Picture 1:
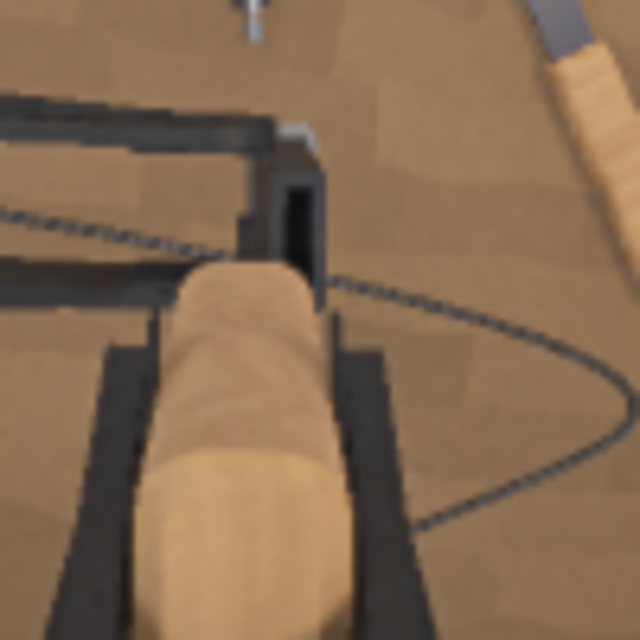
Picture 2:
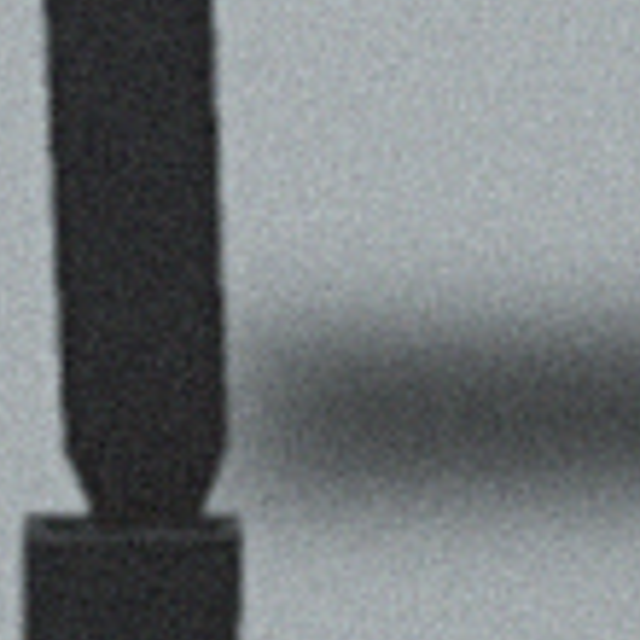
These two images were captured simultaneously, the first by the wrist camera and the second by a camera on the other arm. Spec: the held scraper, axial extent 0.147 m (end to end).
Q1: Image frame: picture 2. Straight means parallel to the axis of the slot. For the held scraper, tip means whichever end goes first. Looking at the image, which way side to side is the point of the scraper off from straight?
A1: Right

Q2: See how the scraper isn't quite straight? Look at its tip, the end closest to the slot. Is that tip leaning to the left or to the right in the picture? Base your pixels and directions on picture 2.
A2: Right

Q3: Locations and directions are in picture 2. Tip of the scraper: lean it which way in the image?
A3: Left

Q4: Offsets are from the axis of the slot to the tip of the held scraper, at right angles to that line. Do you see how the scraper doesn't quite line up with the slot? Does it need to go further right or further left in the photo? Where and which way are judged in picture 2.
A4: It needs to go further left.

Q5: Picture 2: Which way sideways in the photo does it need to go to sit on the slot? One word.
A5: left

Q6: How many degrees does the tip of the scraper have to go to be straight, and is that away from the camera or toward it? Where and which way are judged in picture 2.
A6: 2.7°, toward the camera

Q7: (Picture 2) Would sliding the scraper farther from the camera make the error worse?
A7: No

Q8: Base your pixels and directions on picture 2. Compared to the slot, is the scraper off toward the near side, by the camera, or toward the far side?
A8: Toward the near side, 7.0 mm.

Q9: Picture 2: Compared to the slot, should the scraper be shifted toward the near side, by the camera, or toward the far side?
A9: Toward the far side, 7.0 mm.
